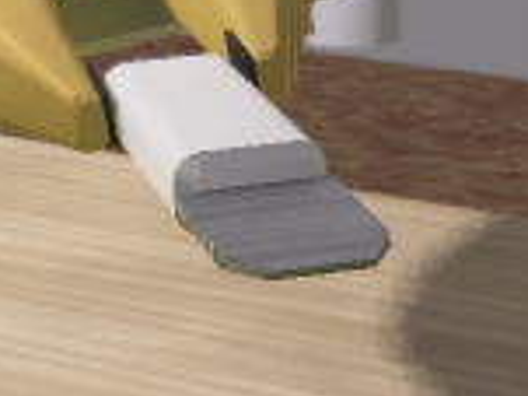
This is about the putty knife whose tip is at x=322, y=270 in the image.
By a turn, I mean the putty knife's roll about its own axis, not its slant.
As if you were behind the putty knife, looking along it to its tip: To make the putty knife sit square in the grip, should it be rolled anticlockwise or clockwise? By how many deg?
Clockwise, 7.8°
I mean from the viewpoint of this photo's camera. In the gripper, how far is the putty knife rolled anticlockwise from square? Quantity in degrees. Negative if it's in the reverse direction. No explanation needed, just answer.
-7.8
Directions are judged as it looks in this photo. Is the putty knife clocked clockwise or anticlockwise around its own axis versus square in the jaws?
Clockwise
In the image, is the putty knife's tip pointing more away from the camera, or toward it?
Toward
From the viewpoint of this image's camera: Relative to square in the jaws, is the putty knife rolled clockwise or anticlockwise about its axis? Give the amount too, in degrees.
Clockwise, 7.8°
